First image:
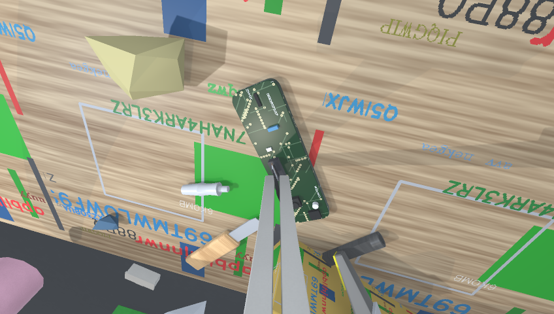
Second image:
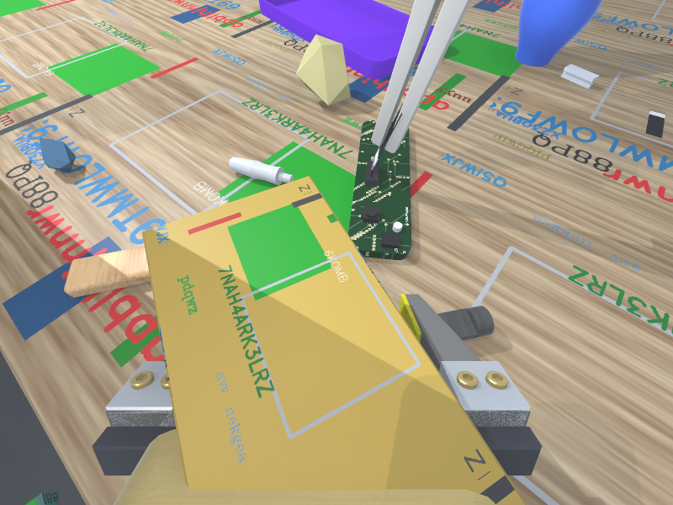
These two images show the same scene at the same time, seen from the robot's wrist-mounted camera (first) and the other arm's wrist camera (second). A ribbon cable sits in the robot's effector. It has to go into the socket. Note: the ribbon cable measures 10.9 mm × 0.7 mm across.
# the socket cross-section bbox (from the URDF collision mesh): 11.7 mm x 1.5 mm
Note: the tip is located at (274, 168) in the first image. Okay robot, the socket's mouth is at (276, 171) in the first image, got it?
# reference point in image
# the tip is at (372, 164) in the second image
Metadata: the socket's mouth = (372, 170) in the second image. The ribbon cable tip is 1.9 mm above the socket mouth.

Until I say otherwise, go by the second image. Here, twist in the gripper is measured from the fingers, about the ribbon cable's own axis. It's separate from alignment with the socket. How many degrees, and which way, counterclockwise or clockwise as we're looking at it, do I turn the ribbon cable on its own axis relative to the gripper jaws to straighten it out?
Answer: 19 degrees clockwise
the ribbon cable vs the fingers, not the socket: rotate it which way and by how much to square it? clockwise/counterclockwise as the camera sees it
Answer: clockwise, 19°
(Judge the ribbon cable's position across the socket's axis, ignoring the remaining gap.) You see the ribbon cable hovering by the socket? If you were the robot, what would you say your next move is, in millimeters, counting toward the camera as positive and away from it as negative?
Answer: +3.6 mm
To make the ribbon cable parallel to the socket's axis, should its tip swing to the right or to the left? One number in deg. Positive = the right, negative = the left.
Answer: 17
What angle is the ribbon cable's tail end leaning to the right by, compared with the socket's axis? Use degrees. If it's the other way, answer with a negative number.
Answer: 17
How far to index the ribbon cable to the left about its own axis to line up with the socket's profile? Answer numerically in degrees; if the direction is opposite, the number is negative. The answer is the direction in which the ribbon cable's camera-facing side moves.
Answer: -4
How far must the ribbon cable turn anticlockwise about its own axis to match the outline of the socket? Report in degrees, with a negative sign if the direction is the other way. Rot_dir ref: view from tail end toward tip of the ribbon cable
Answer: 4
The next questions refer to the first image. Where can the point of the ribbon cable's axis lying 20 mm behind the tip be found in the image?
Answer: (276, 182)
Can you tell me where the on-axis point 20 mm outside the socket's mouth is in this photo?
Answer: (271, 186)
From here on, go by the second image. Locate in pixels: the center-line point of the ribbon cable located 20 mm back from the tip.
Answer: (385, 140)
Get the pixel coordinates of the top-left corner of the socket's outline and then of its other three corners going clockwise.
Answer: (371, 164), (374, 164), (373, 176), (370, 176)
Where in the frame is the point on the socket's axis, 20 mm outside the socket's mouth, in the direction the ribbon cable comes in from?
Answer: (375, 144)
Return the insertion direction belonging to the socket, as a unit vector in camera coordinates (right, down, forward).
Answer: [0.00, 0.56, 0.83]
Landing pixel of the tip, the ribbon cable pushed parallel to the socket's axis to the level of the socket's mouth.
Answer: (372, 167)
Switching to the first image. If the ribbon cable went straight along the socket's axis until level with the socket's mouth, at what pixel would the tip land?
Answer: (274, 167)
